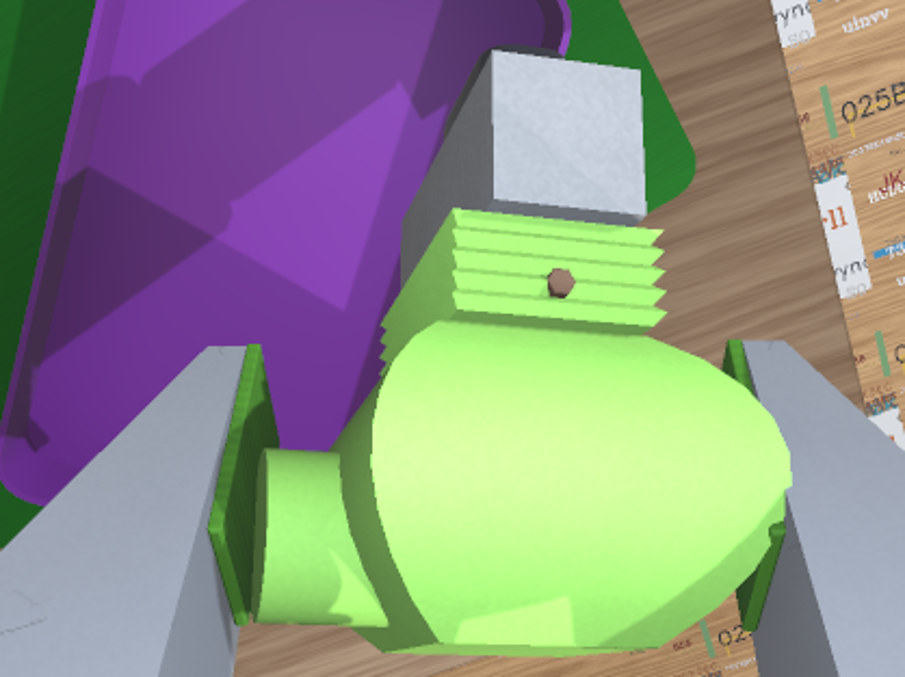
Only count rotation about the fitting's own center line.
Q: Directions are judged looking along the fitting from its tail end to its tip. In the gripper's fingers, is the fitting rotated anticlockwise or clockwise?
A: clockwise
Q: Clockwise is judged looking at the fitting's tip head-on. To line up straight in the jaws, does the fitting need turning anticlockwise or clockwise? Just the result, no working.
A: clockwise
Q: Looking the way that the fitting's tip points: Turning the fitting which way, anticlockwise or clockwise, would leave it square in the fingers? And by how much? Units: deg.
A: anticlockwise, 17°
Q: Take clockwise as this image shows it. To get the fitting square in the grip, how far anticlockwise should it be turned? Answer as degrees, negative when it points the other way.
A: +17
